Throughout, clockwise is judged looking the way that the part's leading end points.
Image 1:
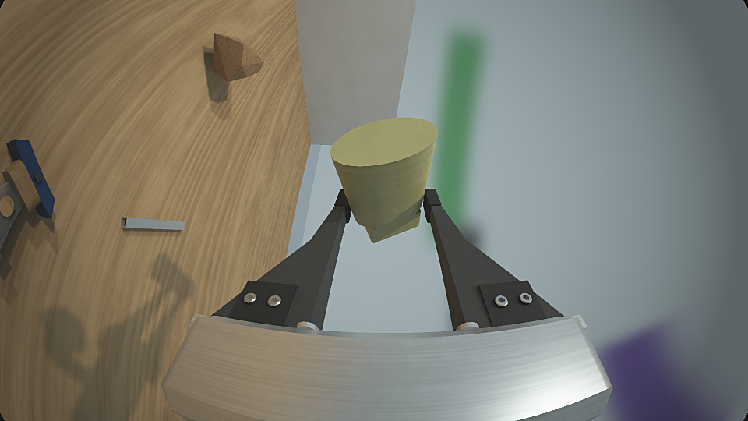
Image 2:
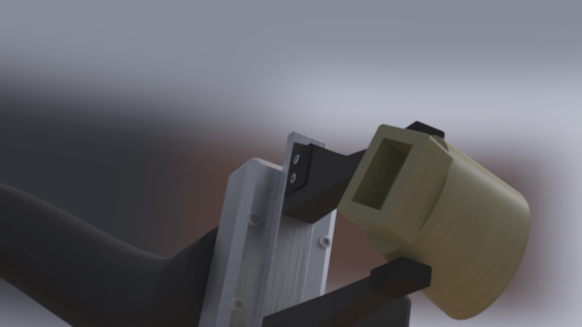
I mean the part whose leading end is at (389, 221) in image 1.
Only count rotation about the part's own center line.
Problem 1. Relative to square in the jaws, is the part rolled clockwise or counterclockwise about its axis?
counterclockwise
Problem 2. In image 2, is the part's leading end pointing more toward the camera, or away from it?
toward
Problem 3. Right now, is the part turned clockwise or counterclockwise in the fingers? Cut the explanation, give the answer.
counterclockwise
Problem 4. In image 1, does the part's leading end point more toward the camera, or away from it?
away
